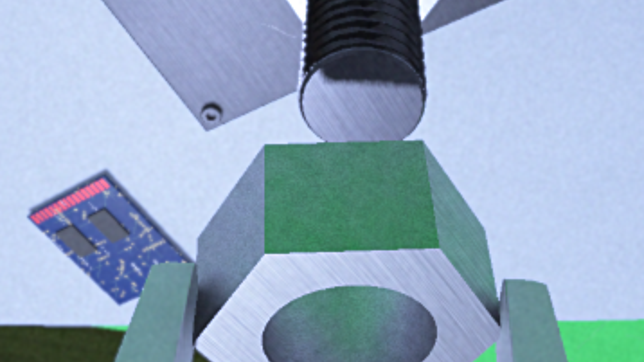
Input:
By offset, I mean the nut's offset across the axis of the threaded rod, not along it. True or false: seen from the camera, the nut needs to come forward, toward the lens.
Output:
False
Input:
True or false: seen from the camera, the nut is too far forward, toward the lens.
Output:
True
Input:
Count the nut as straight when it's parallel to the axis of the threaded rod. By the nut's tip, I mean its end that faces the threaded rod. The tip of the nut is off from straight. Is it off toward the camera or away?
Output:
toward
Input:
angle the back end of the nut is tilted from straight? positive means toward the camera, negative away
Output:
-5°
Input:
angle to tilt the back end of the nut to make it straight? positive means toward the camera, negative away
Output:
+5°
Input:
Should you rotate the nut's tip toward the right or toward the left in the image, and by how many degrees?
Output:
Toward the right, 4°
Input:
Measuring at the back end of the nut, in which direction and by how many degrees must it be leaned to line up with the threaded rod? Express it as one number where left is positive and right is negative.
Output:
+4°
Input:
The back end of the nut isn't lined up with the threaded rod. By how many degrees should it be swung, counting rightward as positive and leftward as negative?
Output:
-4°
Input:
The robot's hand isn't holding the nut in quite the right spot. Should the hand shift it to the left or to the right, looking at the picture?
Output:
It should shift it to the right.
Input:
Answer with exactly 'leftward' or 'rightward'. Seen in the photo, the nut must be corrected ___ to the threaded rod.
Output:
rightward
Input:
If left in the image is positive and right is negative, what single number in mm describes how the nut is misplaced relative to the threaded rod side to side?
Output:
+3.1 mm
